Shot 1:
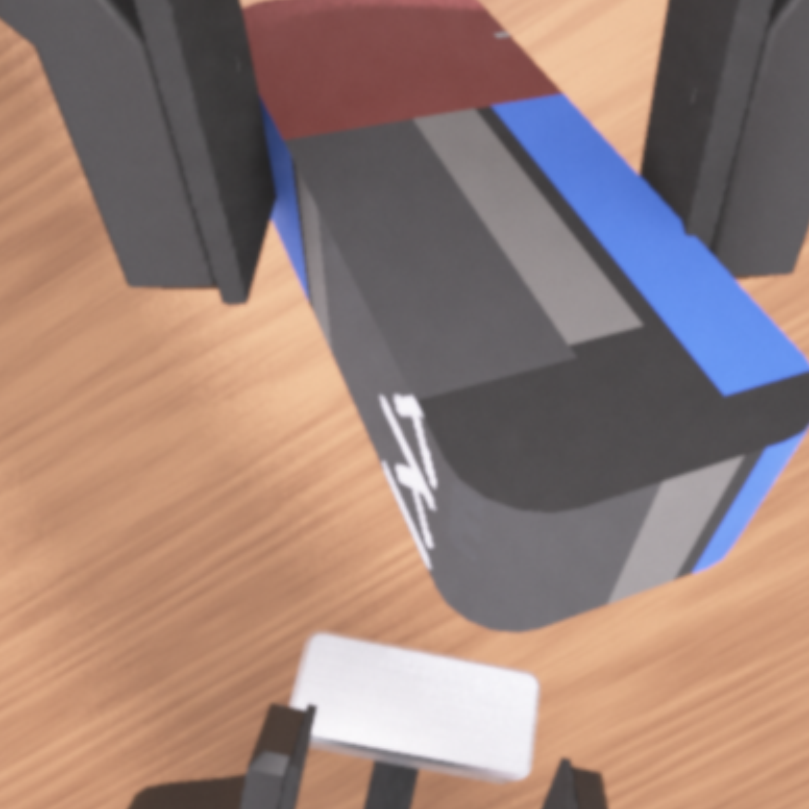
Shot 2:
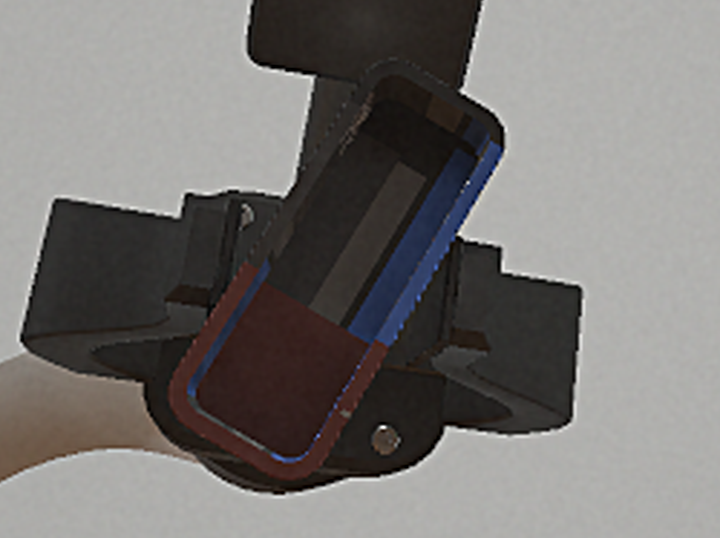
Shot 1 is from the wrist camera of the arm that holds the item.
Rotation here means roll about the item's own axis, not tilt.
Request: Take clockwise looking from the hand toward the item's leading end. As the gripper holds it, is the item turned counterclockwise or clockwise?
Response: counterclockwise

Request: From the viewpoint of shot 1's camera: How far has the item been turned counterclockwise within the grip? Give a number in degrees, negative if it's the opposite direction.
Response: 22

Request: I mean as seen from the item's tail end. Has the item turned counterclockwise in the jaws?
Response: yes
